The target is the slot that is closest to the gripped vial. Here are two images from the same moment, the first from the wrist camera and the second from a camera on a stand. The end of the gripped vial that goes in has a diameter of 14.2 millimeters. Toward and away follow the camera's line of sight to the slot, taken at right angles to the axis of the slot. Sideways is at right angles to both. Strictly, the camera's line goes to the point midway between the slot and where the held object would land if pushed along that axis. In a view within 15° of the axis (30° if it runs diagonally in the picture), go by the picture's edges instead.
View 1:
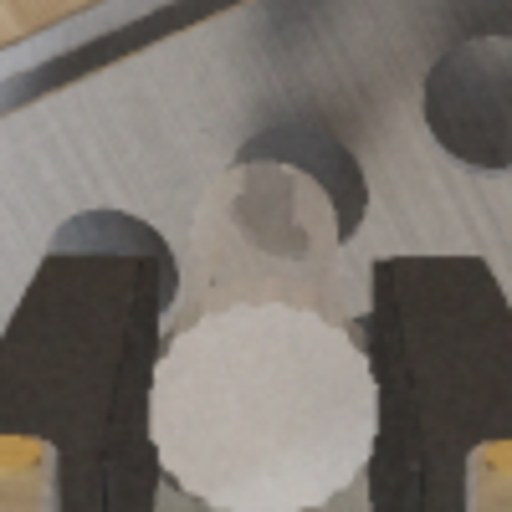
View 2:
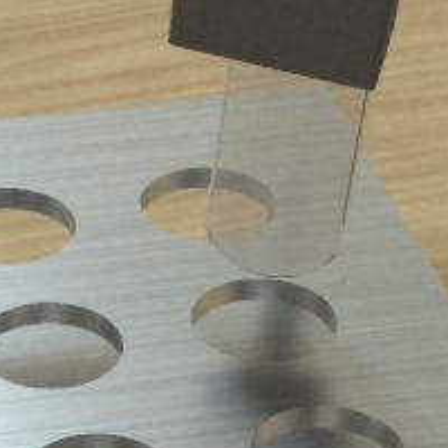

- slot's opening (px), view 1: (295, 194)
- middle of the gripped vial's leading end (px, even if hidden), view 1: (264, 227)
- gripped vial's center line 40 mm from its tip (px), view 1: (263, 375)
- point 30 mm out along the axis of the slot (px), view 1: (246, 318)
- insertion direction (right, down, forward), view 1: [0.17, -0.30, 0.94]
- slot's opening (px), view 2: (264, 319)
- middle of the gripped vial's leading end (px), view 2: (273, 233)
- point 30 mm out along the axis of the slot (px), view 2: (278, 67)
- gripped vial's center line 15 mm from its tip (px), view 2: (291, 124)
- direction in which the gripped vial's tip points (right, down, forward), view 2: [-0.06, 0.76, 0.65]
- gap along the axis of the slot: 10 mm
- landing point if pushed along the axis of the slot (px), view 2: (268, 311)
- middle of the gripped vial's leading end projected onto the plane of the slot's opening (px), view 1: (279, 191)
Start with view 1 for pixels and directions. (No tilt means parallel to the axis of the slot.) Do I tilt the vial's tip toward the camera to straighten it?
Yes.
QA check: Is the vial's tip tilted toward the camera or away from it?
The tip is tilted 9° away from the camera.
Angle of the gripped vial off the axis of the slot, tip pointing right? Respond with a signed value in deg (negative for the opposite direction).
-6
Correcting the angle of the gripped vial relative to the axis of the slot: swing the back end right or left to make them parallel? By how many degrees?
left, 6 deg
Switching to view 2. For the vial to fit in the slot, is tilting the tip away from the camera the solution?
No
